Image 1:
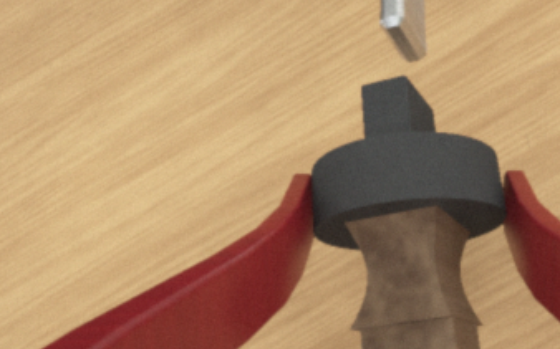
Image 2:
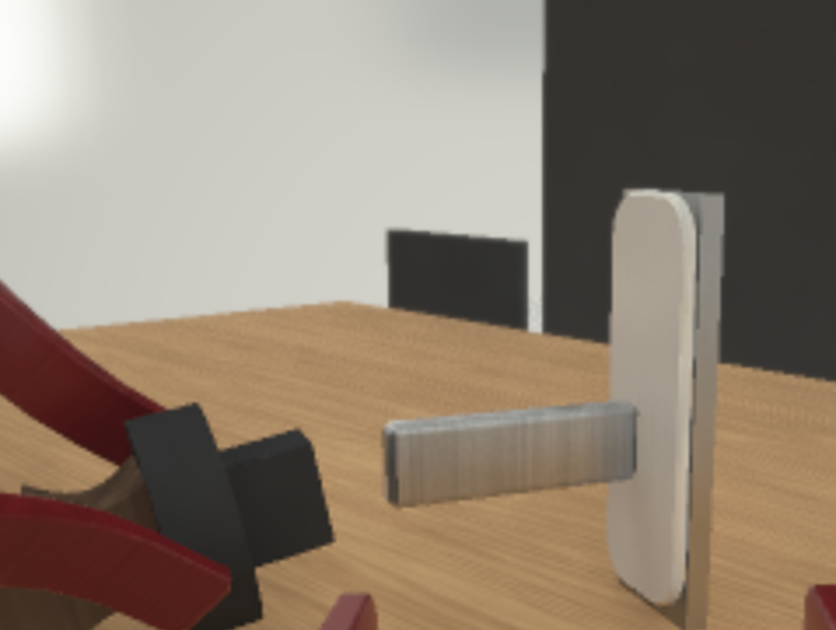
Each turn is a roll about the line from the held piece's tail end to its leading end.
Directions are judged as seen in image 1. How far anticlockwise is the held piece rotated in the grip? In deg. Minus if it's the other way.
18
